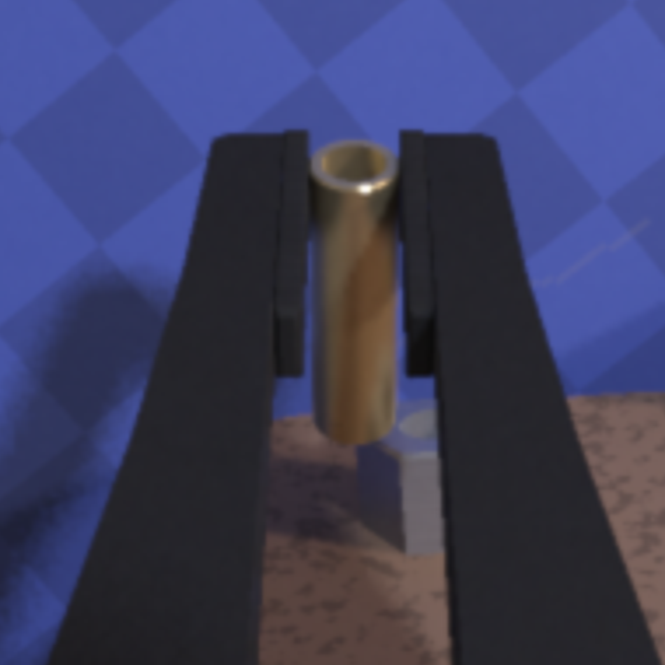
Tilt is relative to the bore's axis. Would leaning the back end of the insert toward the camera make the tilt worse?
Yes
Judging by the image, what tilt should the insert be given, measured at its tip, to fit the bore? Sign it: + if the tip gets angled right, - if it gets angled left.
4°
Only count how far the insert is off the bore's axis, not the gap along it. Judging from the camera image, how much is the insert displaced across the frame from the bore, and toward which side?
7.3 mm toward the left
